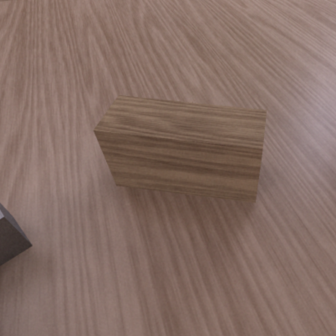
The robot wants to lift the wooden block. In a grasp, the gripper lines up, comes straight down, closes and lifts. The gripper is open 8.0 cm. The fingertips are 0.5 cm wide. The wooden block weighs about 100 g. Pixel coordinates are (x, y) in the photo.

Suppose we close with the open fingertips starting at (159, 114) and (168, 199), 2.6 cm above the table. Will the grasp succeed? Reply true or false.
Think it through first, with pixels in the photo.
Way in: clear.
The fingers overlap it by 2.2 cm from their tips.
Width at the pads: 3.9 cm
Once gripped, the pads press on it about 15° from head-on.
Weight: about 100 g
Center of mass: (187, 149), 1.6 cm horizontally from the middle of where it's gripped
The pads can hold that.
Answer: true
